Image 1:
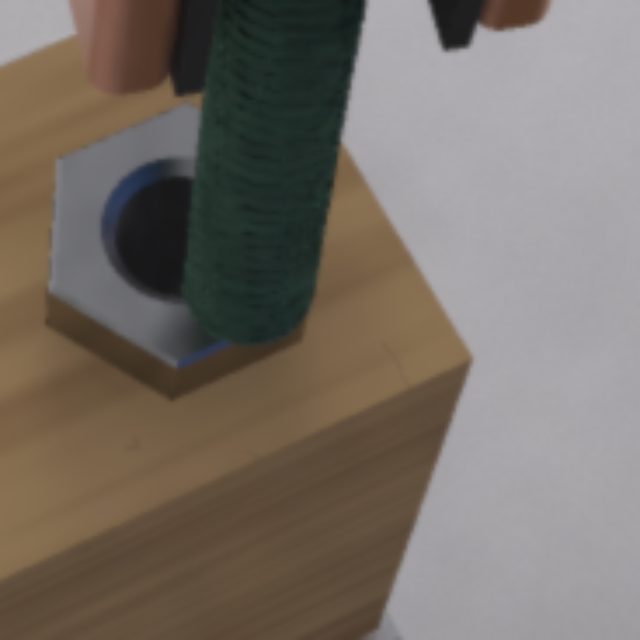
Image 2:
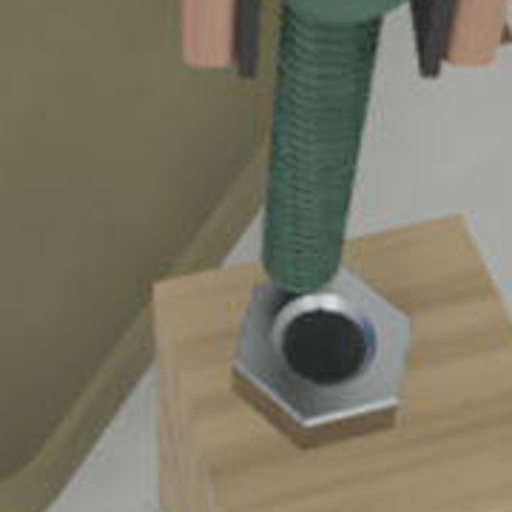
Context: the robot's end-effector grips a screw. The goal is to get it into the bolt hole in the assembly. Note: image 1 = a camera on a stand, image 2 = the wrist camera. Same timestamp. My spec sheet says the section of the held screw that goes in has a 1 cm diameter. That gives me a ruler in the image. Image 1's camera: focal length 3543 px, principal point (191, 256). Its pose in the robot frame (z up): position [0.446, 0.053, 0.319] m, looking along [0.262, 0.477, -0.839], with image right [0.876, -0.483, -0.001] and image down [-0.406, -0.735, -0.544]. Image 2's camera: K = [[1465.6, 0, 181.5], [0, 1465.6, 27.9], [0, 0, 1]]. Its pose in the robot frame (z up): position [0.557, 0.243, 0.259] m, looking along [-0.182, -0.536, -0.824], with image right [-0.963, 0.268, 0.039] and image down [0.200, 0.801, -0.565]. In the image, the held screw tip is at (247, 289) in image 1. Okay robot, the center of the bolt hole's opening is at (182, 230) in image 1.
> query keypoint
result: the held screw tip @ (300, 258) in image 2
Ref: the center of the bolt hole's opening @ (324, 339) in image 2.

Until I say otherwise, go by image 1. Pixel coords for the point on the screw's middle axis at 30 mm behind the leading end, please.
(277, 82)
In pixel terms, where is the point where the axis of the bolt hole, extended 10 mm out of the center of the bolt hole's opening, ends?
(192, 171)
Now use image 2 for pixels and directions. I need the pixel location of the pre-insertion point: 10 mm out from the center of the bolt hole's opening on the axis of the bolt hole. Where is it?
(330, 294)
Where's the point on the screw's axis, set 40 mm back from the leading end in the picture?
(327, 50)
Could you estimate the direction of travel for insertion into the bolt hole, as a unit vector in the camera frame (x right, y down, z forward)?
[0.00, 0.68, 0.74]
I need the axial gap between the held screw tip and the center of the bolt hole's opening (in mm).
5 mm
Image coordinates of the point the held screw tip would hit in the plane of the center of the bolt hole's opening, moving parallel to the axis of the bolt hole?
(297, 282)
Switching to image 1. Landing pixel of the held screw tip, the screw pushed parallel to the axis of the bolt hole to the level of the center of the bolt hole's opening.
(242, 318)
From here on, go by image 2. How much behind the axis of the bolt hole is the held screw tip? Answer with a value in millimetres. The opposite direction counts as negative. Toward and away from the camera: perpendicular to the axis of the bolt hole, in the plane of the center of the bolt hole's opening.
+8
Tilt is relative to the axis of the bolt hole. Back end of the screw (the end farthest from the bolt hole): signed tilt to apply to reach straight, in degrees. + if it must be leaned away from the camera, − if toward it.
2.7°
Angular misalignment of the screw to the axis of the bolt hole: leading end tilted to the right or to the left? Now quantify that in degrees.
Left, 0.8 degrees
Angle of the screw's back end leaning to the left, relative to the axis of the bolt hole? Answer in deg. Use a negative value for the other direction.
-0.8
